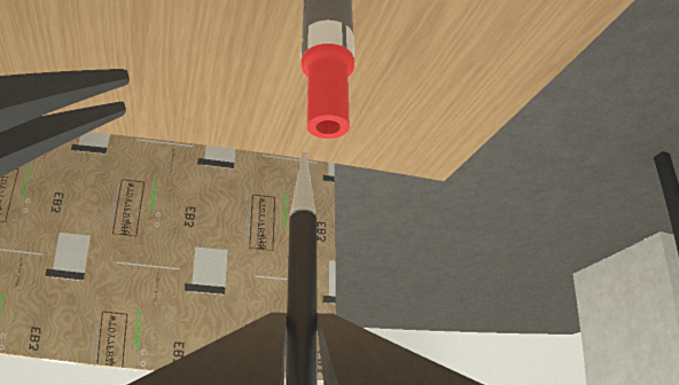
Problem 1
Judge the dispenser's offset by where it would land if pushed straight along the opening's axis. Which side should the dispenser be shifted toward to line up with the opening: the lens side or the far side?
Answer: the far side

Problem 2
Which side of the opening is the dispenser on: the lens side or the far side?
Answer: the lens side

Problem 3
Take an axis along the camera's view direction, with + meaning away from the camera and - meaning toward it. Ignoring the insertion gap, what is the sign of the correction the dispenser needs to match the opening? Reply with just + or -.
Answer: +

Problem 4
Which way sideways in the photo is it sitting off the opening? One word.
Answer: left

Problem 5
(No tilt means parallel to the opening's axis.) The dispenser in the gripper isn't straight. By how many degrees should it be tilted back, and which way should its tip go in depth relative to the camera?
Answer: 9°, tip toward the camera

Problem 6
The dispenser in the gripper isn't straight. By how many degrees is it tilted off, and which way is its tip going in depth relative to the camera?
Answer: 9°, tip away from the camera
